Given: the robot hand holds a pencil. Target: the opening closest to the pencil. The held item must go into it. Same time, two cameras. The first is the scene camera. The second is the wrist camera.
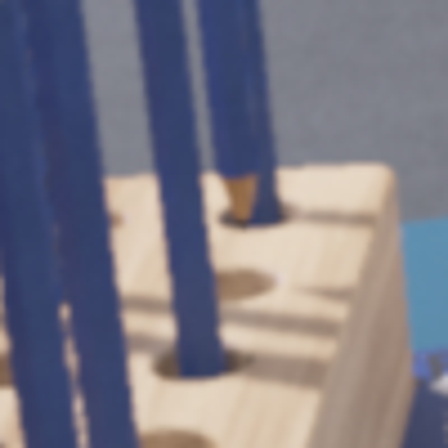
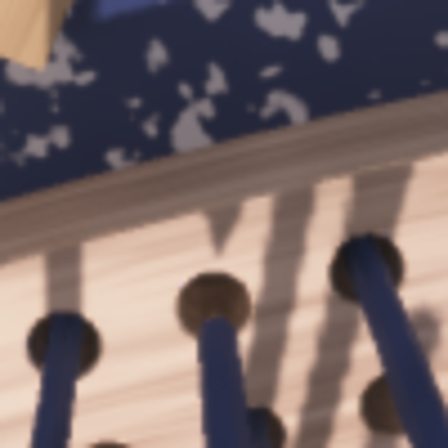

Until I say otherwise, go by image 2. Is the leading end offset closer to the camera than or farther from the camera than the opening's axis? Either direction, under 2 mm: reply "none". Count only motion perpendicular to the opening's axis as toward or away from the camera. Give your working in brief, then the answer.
Image 2: leading end at [214, 312], opening at [214, 307]
Image 1: leading end at [244, 232], opening at [233, 283]
Let g be the gap along the axis, d the offset away from image 2's camera, and s the offset to the right in image 2
s ≈ 0.0 mm
In image 2 it looks 1.0 mm out along the axis: 0.4 g + 0.92 d = 1.0
In image 1 it looks 7.7 mm out along the axis: 0.93 g + 0.13 d - 0.34 s = 7.7
Solving: g = 8.7 mm, d = -2.7 mm
=> Closer

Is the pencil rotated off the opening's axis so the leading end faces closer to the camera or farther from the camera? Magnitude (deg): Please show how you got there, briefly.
If it were straight, the pencil would be seen about 24° from end-on
It's seen about 24° from end-on
Its tail end leans 24 - 24 = 0°
=> 0°

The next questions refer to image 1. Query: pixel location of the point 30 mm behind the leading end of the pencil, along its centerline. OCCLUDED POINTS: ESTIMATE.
[223, 48]

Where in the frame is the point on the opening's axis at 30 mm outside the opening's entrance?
[212, 102]

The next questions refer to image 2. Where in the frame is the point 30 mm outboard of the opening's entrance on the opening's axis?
[221, 376]

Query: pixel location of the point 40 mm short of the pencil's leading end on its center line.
[224, 413]

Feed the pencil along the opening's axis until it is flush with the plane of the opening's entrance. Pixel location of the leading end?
[213, 294]

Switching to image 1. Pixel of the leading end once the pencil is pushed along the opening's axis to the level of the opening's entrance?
[249, 283]
